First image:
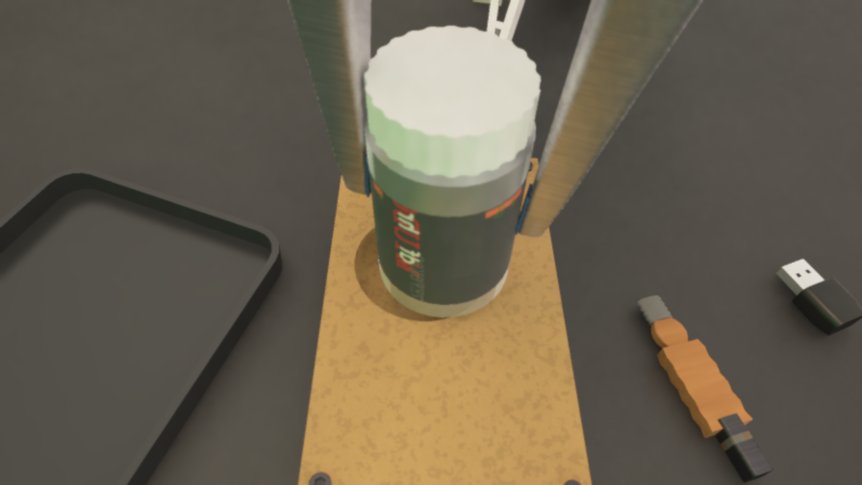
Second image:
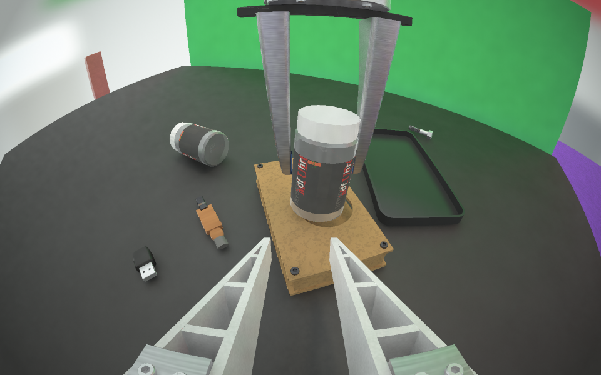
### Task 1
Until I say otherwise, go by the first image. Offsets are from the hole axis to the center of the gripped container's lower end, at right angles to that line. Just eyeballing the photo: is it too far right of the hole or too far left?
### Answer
It's too far right.
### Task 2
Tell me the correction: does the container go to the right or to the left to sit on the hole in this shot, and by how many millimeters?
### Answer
To the left, 7.2 millimeters
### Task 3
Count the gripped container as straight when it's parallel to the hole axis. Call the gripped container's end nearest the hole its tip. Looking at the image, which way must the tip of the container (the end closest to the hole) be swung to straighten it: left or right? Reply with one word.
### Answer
left
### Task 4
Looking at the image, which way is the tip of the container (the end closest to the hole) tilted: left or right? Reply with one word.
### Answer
right
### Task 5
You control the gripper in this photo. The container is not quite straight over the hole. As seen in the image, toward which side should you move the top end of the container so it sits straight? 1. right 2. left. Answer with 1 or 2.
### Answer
1
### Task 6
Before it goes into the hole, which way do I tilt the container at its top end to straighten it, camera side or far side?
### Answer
Far side
